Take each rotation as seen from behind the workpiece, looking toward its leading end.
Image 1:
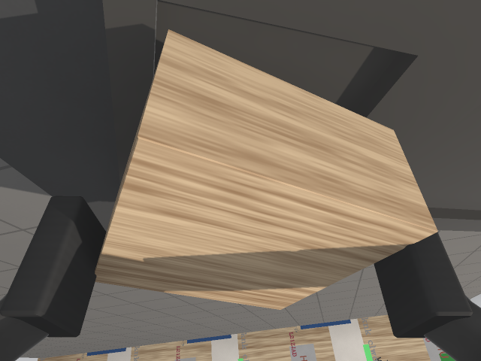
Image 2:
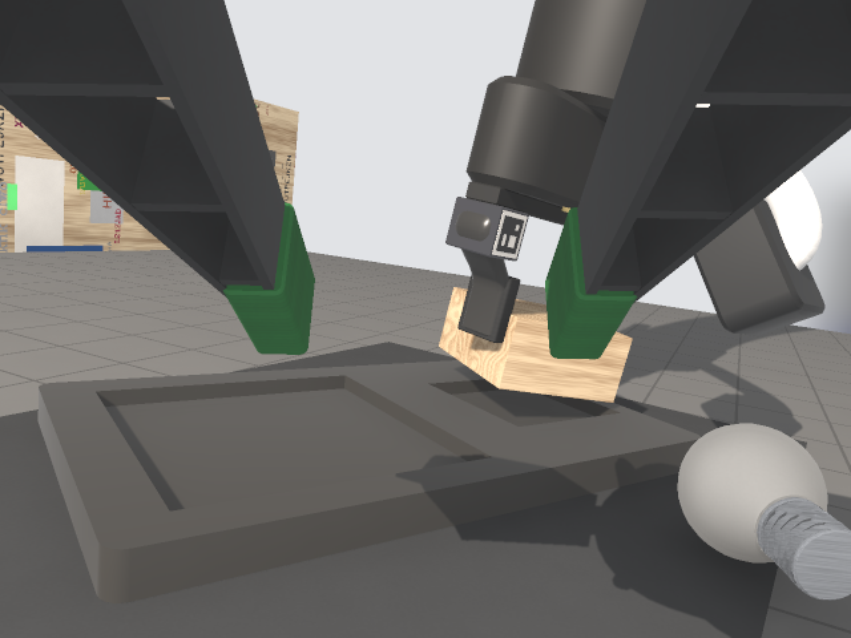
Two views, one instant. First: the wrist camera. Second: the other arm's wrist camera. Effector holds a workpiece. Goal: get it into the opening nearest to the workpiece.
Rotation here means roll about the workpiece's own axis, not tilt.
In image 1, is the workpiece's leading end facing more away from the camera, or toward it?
away
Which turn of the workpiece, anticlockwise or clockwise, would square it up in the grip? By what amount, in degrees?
anticlockwise, 26 deg
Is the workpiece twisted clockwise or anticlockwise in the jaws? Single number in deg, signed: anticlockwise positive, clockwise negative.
-26
